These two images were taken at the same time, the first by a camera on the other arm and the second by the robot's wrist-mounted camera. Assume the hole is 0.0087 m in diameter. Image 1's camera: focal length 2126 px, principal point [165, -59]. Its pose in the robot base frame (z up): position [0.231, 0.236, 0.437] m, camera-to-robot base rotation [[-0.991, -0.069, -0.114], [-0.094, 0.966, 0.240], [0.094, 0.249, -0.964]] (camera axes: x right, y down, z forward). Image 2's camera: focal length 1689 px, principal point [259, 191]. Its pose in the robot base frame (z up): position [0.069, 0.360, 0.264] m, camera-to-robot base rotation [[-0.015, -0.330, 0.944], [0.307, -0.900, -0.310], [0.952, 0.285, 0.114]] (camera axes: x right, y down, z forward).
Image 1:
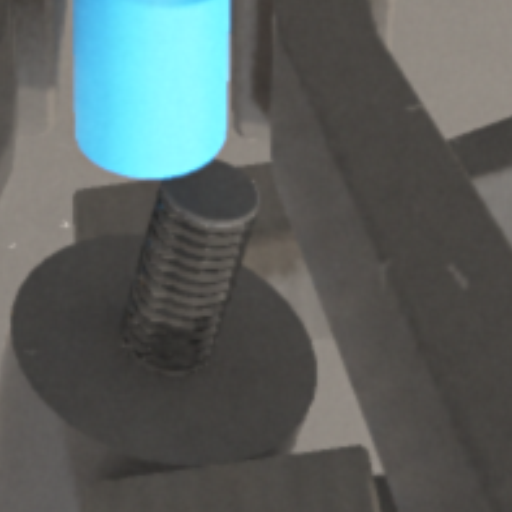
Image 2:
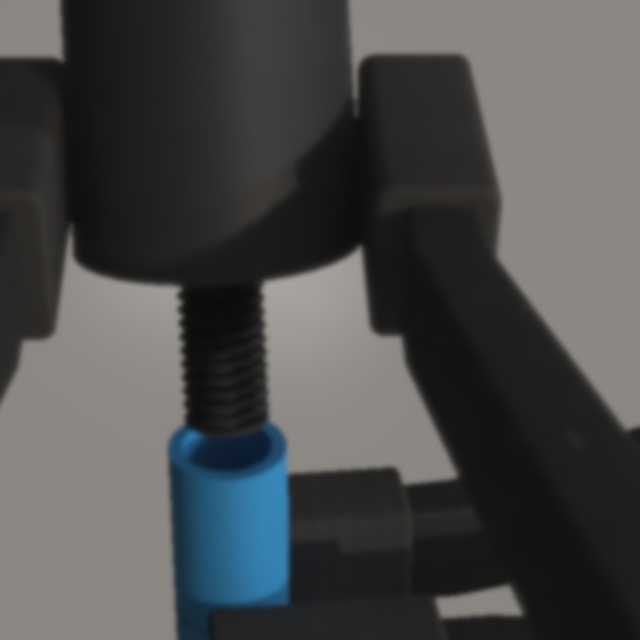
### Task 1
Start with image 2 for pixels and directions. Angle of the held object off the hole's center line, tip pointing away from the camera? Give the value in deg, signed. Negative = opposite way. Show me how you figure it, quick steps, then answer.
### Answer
If it were straight, the held object would be seen about 56° from end-on
It's seen about 68° from end-on
Its rear end leans 68 - 56 = 12° further from the camera, so its tip points nearer to the camera
Answer: -12

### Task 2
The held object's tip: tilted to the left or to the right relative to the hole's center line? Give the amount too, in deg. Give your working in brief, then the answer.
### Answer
Tip at [227, 421]
30 mm back along its center line: [209, 96]
If it were straight, that would be at [219, 117]
The difference has a component of 8.9 px to the left
At about 11.81 px/mm, that's 8.9 / 11.81 = 0.8 mm
Its rear end leans asin(0.8 / 30) = 2° that way, so its tip points to the right
Answer: 2° right

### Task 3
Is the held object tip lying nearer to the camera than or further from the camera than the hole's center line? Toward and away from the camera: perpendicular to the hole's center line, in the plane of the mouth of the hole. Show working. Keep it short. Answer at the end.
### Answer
Image 2: tip at [227, 421], hole at [227, 445]
Image 1: tip at [211, 188], hole at [150, 129]
Let g be the gap along the axis, d the offset away from image 2's camera, and s the offset to the right in image 2
s ≈ 0.1 mm
In image 2 it looks 2.1 mm out along the axis: 0.83 g + 0.56 d = 2.1
In image 1 it looks 4.8 mm across the axis (right is positive): -1.0 d + 0.04 s = 4.8
Solving: g = 5.8 mm, d = -4.8 mm
Answer: Nearer

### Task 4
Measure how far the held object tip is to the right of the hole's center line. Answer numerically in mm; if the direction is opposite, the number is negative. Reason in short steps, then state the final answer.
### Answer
Tip at [227, 421], hole at [227, 445]
Gap along the axis ≈ 5.8 mm
Pushed straight in, it lands at [228, 474]
Its miss has a component of 0.7 px to the right
Scale that way ≈ 10.7 px/mm
Offset = 0.7 / 10.7 = 0.1 mm
Answer: +0.1
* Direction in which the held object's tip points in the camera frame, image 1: [0.21, -0.81, -0.55]
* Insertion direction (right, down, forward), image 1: [0.01, -0.84, -0.55]
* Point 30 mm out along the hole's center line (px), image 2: [219, 157]
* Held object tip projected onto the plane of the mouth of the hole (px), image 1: [213, 128]
